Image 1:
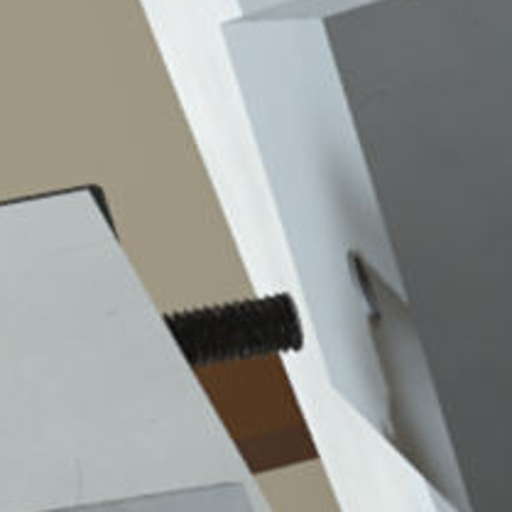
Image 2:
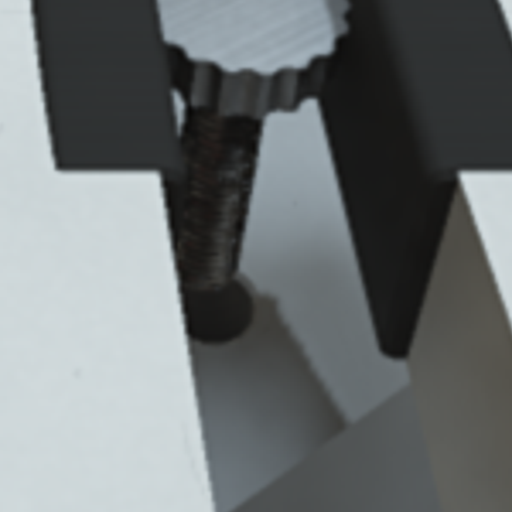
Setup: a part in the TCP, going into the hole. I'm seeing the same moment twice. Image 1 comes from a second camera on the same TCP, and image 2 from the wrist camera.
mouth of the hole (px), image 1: [363, 289]
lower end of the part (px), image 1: [294, 320]
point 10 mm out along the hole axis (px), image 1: [256, 318]
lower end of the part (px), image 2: [200, 260]
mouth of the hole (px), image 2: [211, 303]
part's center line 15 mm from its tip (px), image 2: [221, 130]
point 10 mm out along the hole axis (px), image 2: [212, 228]
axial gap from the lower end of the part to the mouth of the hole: 6.8 mm
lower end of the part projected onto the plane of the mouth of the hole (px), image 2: [200, 310]
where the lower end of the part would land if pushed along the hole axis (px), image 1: [367, 300]

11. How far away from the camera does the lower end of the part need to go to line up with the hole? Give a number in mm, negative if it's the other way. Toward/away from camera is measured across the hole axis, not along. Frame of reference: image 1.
-0.4

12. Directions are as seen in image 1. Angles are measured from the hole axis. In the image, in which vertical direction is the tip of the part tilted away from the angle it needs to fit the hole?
Down

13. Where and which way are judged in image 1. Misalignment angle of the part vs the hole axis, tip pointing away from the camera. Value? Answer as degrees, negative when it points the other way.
3

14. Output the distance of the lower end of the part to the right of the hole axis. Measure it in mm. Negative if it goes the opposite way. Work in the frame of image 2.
-0.9
